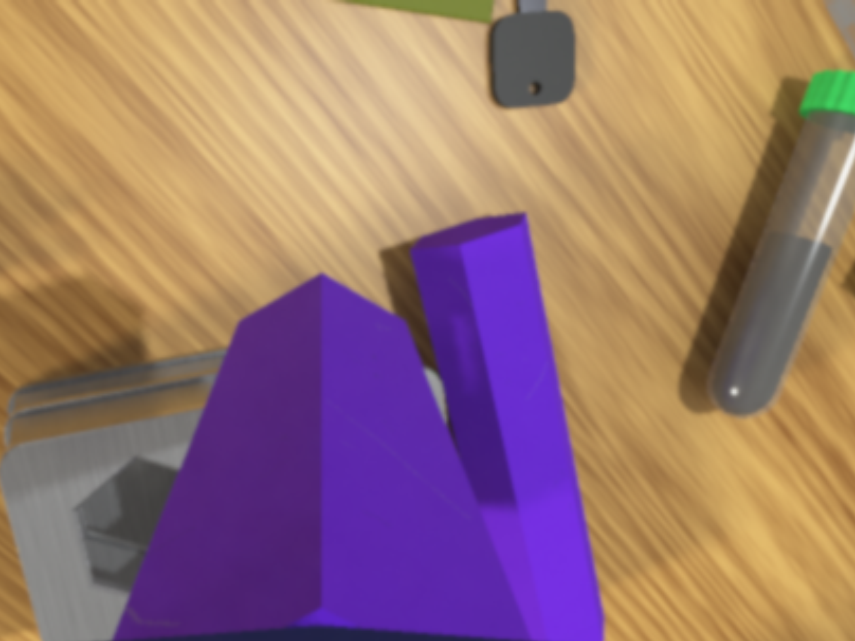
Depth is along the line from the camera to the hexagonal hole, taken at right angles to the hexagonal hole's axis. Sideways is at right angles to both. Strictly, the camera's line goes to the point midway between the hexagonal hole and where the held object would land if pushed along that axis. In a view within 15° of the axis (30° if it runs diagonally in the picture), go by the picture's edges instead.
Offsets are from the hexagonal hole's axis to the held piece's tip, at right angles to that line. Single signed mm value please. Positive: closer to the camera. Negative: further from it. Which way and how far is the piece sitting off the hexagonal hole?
28.8

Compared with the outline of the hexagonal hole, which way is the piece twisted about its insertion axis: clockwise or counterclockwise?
It's twisted clockwise.

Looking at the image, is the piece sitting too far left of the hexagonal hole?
No

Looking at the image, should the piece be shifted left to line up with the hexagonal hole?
Yes

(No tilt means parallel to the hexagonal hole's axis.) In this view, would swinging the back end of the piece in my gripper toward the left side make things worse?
Yes

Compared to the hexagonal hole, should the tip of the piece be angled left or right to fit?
Left.
